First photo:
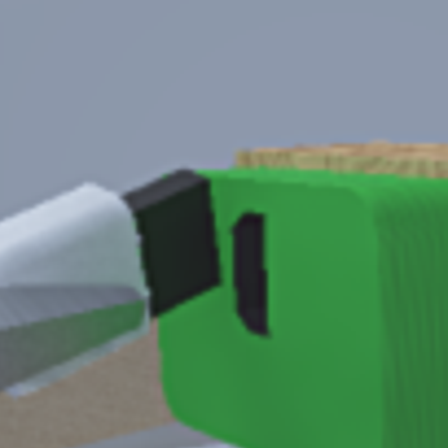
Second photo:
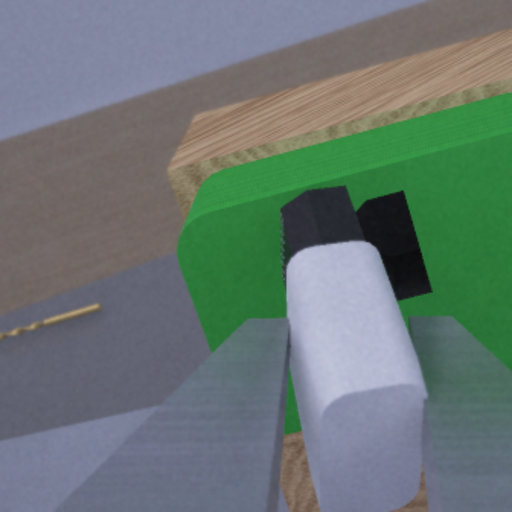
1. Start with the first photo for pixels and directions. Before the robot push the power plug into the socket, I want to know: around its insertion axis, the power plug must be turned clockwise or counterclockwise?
Counterclockwise
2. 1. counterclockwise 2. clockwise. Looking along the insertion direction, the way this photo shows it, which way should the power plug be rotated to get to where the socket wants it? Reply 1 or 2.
1
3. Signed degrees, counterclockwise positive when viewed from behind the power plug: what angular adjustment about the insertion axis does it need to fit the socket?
+15
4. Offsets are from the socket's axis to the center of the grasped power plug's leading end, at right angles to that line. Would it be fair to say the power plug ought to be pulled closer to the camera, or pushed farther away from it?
pulled
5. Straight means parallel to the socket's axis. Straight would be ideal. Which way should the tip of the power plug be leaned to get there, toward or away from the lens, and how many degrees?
Toward the lens, 6°
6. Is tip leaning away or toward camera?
away
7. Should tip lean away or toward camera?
toward
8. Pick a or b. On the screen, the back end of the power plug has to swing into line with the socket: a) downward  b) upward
b
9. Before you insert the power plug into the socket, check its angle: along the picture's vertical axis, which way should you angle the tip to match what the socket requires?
Down
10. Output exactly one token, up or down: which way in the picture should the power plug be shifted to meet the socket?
down
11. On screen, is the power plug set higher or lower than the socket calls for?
higher
